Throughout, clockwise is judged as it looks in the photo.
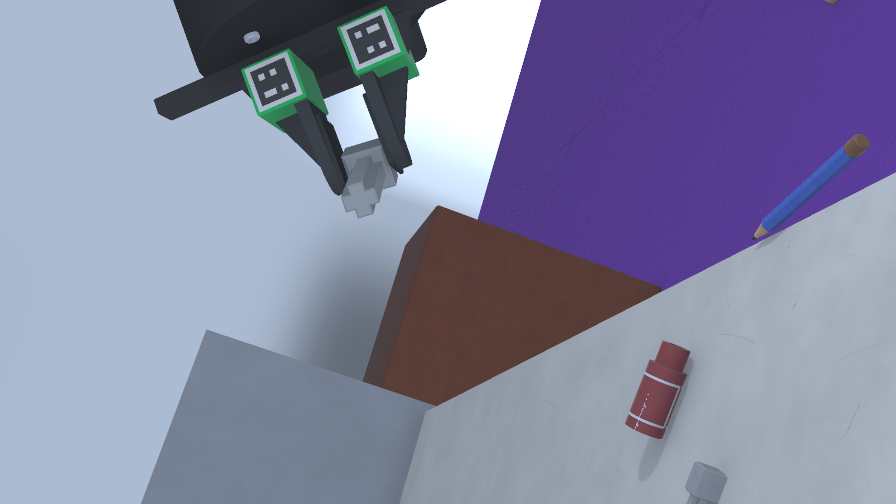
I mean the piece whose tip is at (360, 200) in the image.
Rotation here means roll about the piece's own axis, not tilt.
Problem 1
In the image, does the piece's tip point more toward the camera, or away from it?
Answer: toward
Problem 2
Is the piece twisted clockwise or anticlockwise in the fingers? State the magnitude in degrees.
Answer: clockwise, 6°
